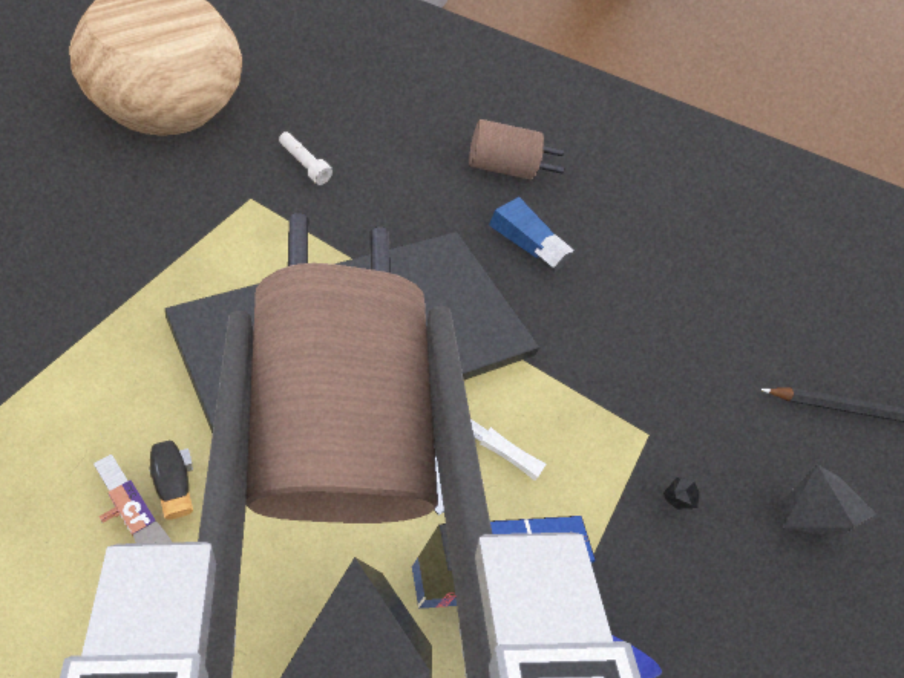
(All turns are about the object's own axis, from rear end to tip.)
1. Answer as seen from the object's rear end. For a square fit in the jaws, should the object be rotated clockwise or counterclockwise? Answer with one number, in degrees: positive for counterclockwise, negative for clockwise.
17.4

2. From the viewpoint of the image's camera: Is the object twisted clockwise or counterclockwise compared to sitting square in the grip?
Clockwise

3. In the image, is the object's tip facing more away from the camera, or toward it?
Away

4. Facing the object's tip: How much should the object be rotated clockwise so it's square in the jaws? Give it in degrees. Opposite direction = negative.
17.4
